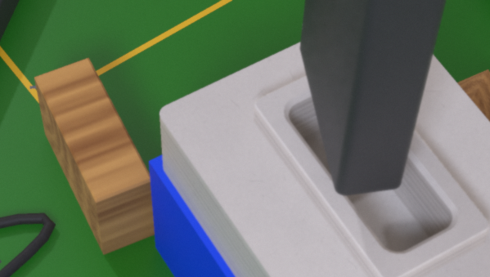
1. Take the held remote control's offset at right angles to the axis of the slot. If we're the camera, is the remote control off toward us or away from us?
away from us

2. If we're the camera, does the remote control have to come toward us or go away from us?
toward us

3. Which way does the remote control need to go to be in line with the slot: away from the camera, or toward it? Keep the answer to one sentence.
It needs to go toward the camera.

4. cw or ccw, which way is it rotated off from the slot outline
cw

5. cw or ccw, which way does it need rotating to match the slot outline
ccw

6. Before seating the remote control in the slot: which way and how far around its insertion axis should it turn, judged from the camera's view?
counterclockwise 21°

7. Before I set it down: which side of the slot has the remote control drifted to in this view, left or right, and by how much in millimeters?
Left, 6.2 millimeters

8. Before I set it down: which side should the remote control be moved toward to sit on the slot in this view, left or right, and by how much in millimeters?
Right, 6.2 millimeters

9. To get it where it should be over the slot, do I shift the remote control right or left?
right
